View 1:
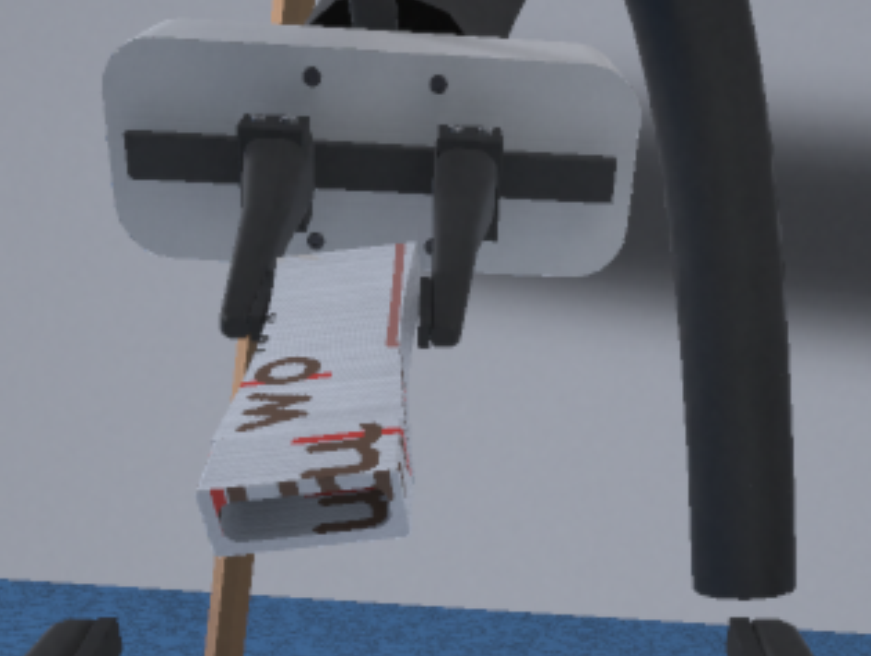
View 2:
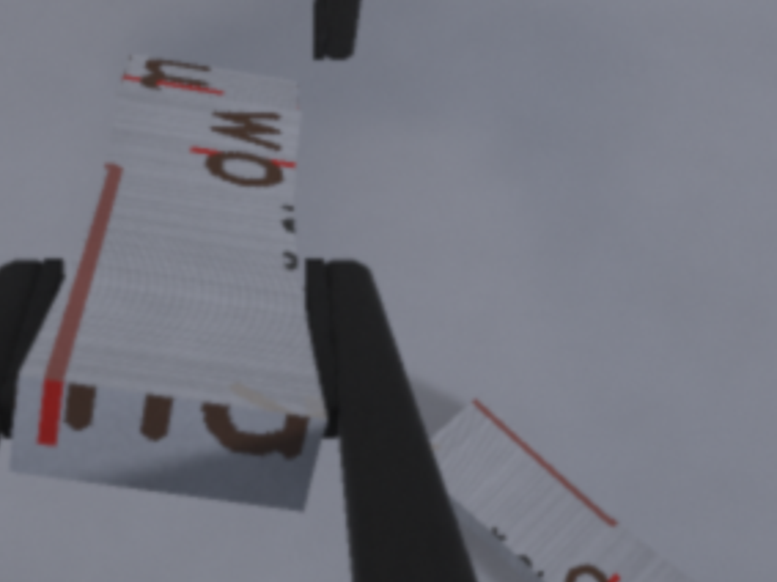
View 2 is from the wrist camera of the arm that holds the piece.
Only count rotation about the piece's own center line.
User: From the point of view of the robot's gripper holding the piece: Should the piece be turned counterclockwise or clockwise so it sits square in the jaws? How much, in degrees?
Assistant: 10° counterclockwise
